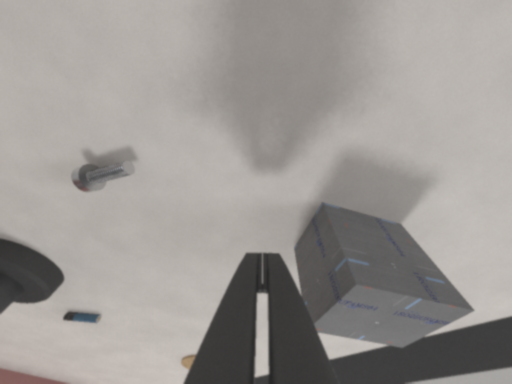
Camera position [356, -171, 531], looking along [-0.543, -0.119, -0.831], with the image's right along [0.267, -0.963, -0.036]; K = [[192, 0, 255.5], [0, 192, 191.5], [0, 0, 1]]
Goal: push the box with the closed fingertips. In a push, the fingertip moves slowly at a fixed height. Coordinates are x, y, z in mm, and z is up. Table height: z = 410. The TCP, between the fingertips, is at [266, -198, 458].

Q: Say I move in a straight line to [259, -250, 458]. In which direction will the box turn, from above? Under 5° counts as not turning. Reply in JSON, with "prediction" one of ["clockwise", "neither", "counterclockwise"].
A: {"prediction": "neither"}

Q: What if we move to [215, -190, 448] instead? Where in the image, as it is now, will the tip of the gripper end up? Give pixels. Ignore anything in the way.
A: [234, 283]
